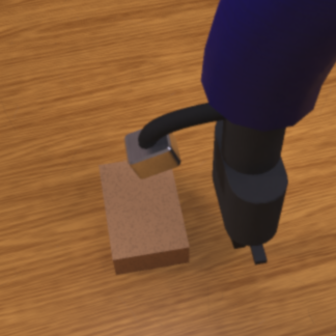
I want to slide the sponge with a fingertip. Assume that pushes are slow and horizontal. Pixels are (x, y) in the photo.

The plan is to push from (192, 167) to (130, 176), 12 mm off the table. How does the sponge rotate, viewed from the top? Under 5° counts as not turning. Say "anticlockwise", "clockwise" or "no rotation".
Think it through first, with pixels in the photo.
In the photo, it goes mostly left.
The center of mass is at (143, 213).
The push's line passes above the center of mass.
Pushing left, above the center of mass, turns it counterclockwise.
Answer: anticlockwise
